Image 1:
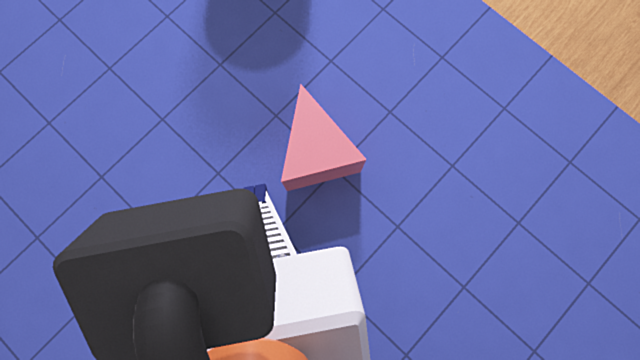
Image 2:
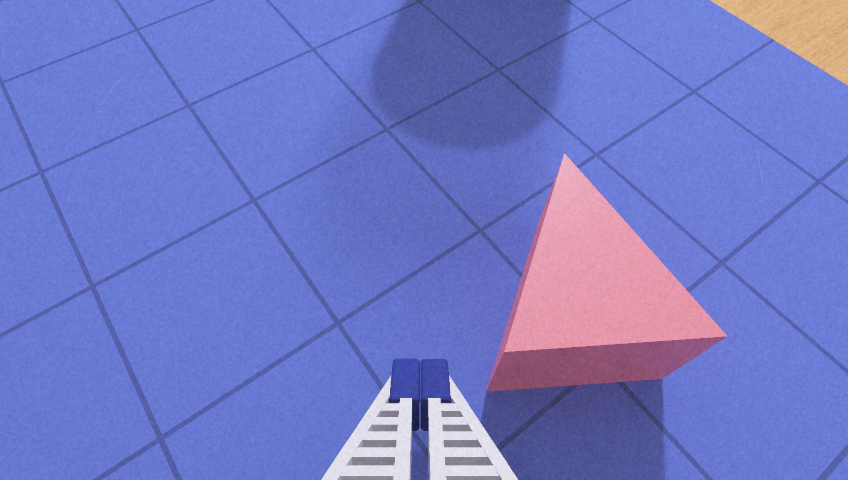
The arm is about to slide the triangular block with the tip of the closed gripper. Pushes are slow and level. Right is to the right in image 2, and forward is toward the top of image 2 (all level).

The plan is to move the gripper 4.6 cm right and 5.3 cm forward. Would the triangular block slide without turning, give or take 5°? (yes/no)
no
